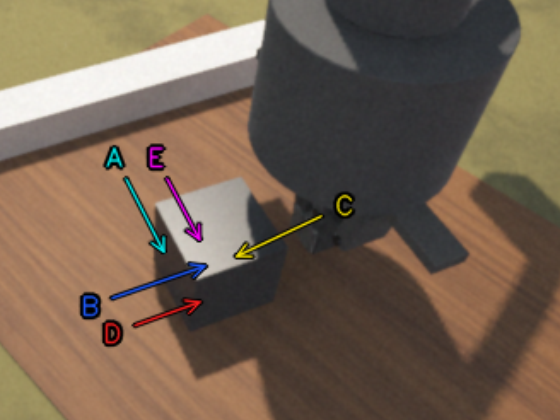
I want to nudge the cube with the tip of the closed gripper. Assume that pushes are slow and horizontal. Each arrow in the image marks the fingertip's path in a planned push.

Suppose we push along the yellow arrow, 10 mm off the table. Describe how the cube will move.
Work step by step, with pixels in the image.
The push goes from (321, 216) to (236, 256).
In the image, it goes mostly left.
The center of mass is at (215, 253). Projected to the push's height, it's at (213, 267).
The push's line passes through the center of mass.
Pushing left, through the center of mass, slides it with almost no turn.
Answer: It slides along with almost no turn.
